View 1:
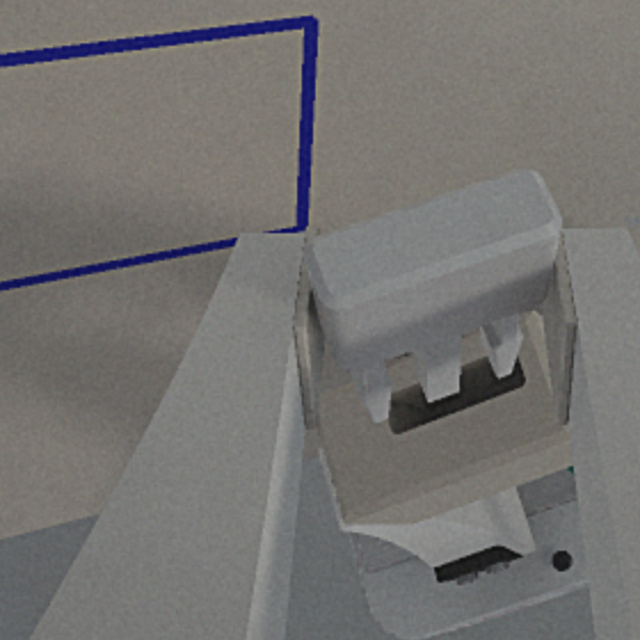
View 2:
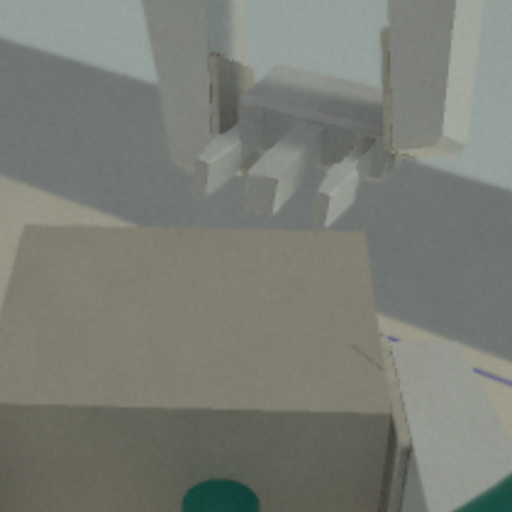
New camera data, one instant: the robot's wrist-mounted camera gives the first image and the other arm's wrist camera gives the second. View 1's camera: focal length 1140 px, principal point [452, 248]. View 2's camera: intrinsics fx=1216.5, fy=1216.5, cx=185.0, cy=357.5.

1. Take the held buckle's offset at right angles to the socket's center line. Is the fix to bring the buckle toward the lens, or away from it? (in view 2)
Away from the lens, 2.6 mm.

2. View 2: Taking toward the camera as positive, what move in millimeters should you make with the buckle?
-2.6 mm

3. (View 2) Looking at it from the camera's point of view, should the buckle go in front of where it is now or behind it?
behind

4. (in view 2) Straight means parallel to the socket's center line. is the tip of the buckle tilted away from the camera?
no

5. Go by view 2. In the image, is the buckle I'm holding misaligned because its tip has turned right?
No

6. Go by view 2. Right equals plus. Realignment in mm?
-4.2 mm
